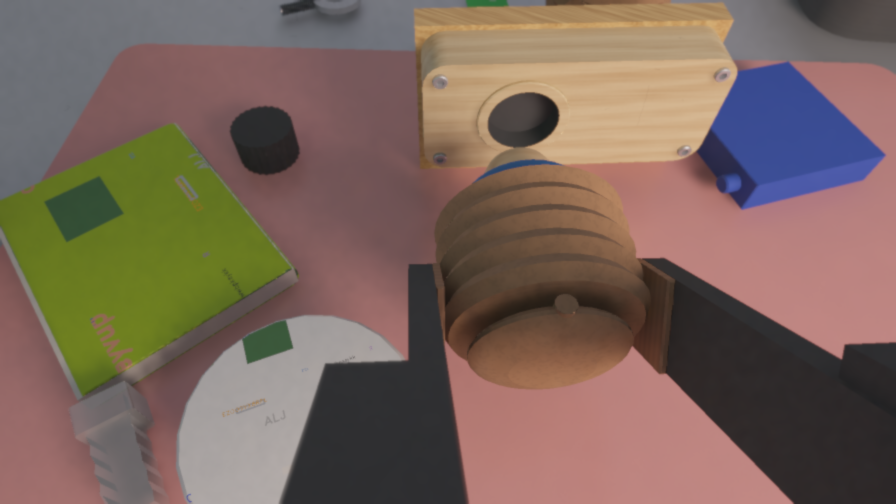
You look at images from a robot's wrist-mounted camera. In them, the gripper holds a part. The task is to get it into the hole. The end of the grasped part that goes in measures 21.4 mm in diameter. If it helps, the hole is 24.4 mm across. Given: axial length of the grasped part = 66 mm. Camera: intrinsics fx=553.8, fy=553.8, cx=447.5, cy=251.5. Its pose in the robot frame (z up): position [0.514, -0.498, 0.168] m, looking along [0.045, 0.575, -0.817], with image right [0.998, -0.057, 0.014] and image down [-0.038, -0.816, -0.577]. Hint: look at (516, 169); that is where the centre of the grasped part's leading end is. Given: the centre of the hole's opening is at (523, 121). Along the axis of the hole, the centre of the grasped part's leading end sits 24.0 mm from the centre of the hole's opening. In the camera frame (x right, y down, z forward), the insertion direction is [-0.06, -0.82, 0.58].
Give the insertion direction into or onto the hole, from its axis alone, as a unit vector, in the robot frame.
[0.00, 1.00, 0.00]
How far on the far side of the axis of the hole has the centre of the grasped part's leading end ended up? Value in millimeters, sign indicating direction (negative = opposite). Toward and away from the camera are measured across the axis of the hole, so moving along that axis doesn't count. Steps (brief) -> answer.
Tip at (516, 169), hole at (523, 121)
Gap along the axis ≈ 24.0 mm
Pushed straight in, it lands at (507, 116)
Its miss has a component of 8.1 px closer to the camera
Scale that way ≈ 2.26 px/mm
Offset = 8.1 / 2.26 = 3.6 mm
Final answer: -3.6
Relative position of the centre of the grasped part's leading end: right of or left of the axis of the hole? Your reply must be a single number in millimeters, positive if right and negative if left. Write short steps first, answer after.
Tip at (516, 169), hole at (523, 121)
Gap along the axis ≈ 24.0 mm
Pushed straight in, it lands at (507, 116)
Its miss has a component of 14.6 px left
Scale that way ≈ 3.03 px/mm
Offset = 14.6 / 3.03 = 4.8 mm
Final answer: -4.8
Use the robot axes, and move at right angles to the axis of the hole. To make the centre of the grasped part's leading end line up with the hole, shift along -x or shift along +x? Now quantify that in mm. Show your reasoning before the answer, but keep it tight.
Move right ≈ 4.8 mm, along [0.97, 0.00, 0.25]
Move farther from the camera ≈ 3.6 mm, along [0.25, 0.00, -0.97]
x: 4.8 × 0.97 + 3.6 × 0.25 = 5.6 mm
Final answer: +x, 5.6 mm
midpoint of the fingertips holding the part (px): (536, 303)
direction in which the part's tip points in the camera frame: [-0.06, -0.82, 0.58]
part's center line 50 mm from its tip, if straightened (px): (542, 312)
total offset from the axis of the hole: 6.0 mm
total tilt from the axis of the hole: 0°
